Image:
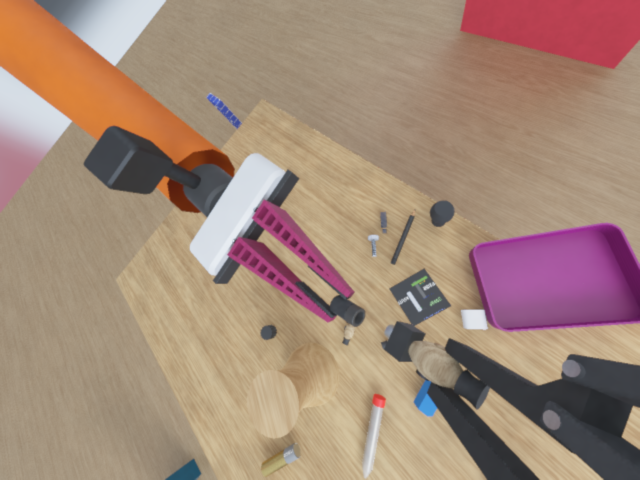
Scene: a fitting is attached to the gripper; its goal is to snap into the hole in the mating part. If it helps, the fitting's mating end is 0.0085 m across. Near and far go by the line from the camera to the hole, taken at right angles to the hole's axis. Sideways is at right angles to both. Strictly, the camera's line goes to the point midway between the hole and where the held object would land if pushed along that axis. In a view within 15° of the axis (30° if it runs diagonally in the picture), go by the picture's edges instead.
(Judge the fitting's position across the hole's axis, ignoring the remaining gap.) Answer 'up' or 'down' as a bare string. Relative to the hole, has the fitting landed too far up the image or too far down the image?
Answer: up

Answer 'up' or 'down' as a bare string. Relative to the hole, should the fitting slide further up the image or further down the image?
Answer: down

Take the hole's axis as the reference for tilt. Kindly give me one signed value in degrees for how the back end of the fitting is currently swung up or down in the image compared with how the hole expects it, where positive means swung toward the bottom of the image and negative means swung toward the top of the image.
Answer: +3°

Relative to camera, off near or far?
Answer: Near

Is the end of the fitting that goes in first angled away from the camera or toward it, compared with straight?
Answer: away
